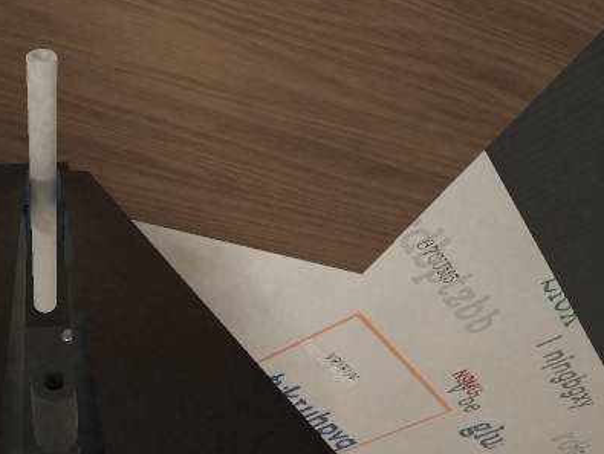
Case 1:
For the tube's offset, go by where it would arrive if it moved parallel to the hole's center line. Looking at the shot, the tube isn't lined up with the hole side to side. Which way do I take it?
Right
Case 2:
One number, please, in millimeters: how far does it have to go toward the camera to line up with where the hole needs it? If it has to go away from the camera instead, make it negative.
+8 mm
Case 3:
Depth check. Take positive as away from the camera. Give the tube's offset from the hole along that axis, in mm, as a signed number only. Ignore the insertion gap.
+8
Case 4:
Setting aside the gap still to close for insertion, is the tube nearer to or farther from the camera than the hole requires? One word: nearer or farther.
farther
